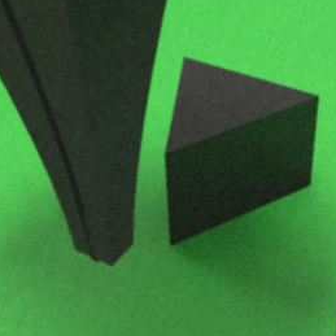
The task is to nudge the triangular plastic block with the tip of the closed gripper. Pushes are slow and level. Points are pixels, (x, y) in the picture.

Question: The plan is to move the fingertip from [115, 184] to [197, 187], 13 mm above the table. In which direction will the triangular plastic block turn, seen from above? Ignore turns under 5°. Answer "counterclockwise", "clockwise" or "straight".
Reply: counterclockwise
